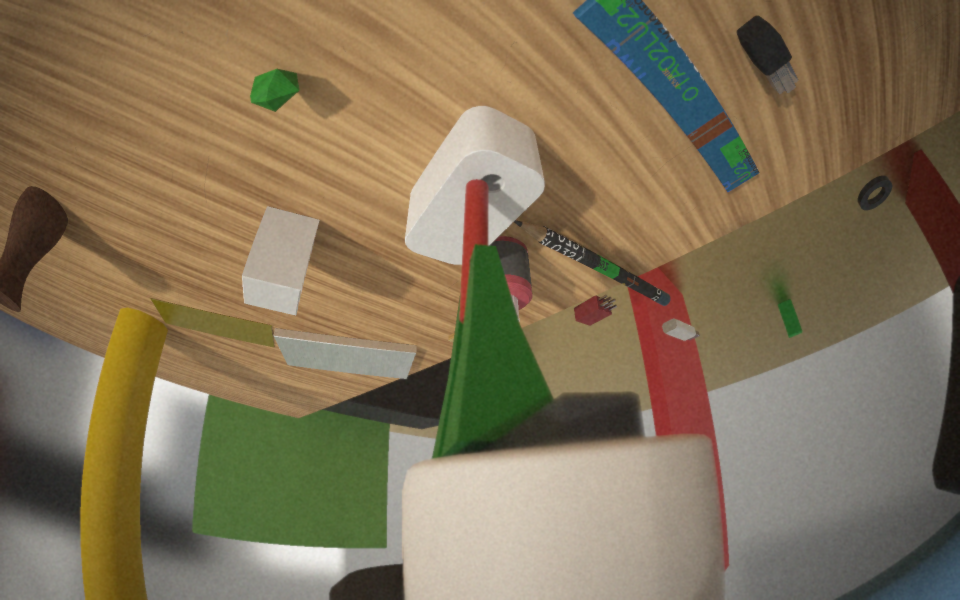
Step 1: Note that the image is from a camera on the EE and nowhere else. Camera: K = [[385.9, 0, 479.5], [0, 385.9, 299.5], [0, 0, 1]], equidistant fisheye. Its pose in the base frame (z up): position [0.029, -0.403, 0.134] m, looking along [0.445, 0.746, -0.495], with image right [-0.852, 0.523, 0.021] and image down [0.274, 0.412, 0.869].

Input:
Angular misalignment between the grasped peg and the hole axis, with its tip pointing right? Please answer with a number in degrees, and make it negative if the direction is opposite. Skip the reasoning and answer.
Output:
2.0
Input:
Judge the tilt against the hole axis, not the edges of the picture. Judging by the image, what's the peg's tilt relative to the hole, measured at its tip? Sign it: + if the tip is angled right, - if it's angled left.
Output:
2.0°
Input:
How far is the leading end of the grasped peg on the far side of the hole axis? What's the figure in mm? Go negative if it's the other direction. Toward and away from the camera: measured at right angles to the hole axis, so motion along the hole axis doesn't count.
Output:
-1
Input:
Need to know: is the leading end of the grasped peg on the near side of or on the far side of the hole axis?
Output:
Near side
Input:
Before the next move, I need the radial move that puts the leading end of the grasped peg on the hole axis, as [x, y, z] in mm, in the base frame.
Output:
[-4.2, 3.6, 0.0]
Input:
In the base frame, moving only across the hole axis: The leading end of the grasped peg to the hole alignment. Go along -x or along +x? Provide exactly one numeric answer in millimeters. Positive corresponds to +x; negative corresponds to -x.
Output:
-4
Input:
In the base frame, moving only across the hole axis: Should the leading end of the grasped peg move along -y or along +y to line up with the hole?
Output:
+y
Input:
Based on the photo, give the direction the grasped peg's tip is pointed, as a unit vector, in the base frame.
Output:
[-0.04, 0.00, -1.00]
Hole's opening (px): [491, 183]
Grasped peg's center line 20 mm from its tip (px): [475, 228]
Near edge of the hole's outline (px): [491, 175]
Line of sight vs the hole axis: 43.2 degrees
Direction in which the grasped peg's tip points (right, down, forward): [0.01, -0.88, 0.48]
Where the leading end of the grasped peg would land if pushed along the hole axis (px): [476, 182]
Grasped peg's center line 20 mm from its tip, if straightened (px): [477, 227]
